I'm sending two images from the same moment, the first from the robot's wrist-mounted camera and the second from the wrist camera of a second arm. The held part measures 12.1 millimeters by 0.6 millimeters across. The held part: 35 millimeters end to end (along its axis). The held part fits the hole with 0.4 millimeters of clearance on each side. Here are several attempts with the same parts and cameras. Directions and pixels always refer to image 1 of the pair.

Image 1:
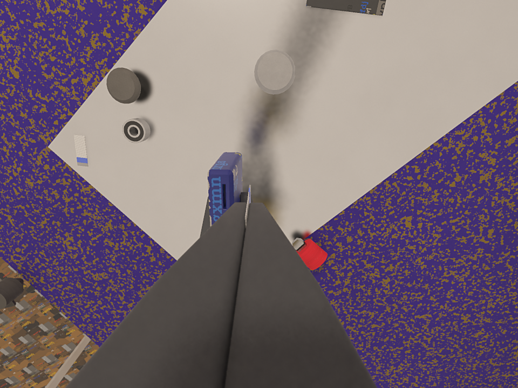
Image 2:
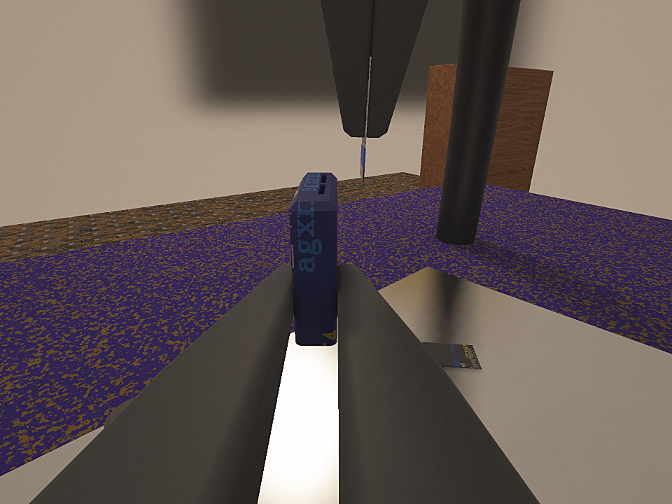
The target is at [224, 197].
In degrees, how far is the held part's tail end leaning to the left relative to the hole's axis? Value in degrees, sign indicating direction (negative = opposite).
-2
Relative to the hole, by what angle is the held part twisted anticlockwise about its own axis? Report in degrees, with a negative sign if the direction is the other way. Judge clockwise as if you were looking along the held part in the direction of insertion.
0
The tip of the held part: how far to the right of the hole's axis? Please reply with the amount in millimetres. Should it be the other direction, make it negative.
12
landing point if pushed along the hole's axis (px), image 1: [250, 196]
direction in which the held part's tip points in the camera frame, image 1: [0.01, -0.36, 0.93]

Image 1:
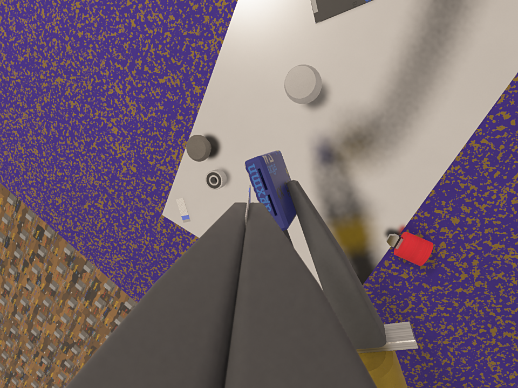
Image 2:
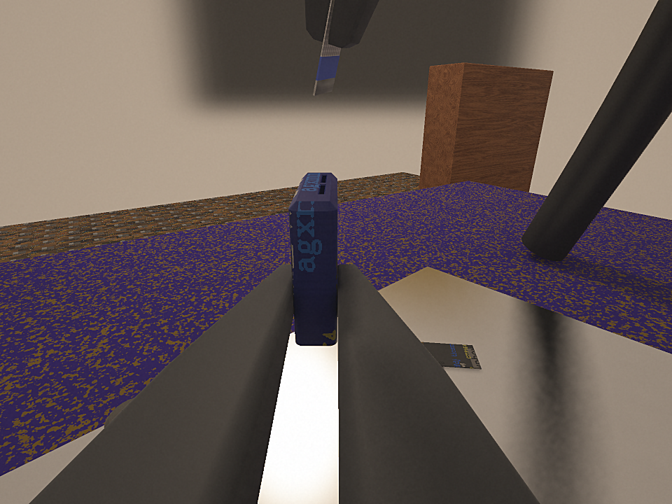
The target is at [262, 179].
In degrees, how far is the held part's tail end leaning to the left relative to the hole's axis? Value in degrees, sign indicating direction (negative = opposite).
-17
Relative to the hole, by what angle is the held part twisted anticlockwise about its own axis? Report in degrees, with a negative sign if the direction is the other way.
-23
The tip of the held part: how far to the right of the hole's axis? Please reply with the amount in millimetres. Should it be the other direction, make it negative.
2
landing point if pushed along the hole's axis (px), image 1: [265, 186]
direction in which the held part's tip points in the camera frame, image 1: [0.01, -0.36, 0.93]

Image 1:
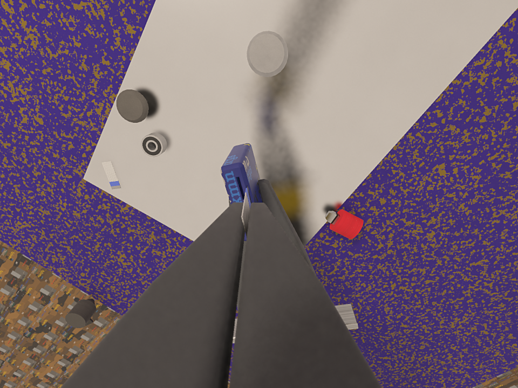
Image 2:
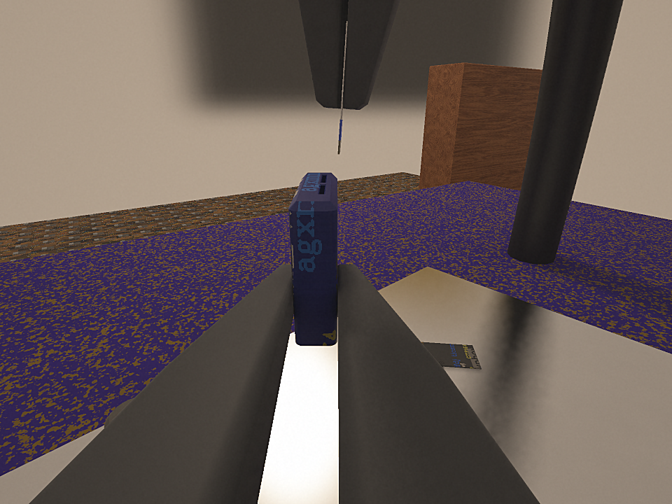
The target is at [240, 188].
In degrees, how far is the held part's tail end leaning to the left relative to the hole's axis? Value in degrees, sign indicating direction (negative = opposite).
-2
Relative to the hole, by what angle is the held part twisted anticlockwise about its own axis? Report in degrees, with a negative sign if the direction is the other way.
-2
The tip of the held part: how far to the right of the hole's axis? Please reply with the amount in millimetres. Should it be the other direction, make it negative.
5
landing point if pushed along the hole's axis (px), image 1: [251, 189]
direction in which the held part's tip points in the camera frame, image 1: [0.01, -0.36, 0.93]

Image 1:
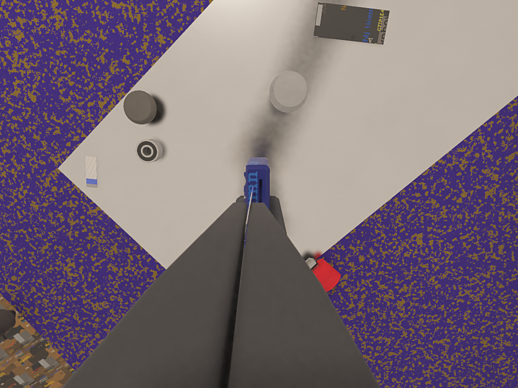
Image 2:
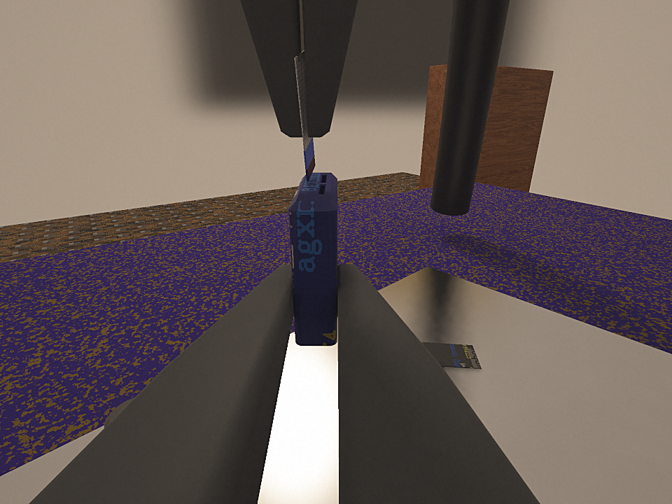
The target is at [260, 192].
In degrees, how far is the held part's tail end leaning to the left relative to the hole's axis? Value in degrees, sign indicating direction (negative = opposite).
3
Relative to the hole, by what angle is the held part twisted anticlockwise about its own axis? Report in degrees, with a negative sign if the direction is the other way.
-8
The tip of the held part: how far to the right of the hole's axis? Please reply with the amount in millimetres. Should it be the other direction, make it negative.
-4
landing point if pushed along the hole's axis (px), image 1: [252, 193]
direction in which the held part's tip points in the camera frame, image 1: [0.06, -0.46, 0.88]

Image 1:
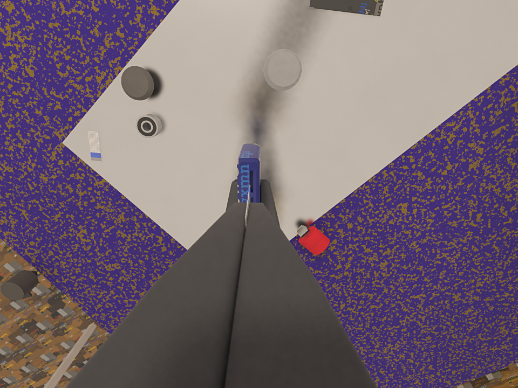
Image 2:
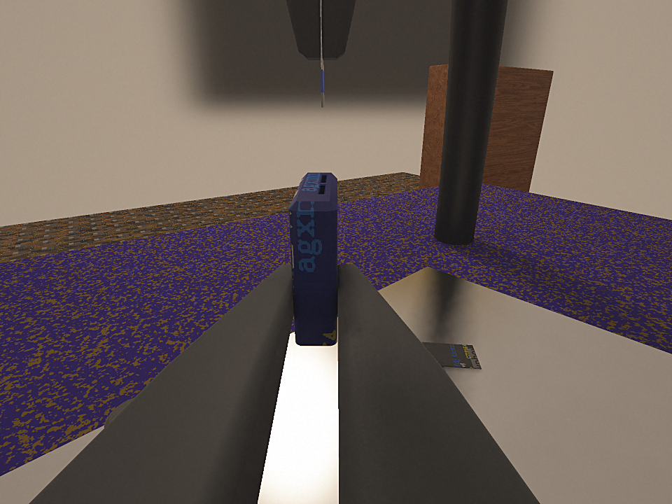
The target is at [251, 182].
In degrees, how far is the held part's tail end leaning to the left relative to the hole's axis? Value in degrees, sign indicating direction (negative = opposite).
0
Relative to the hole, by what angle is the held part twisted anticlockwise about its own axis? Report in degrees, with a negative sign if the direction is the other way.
0
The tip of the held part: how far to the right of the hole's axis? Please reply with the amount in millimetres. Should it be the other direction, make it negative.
0
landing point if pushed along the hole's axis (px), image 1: [251, 182]
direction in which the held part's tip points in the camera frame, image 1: [0.01, -0.36, 0.93]
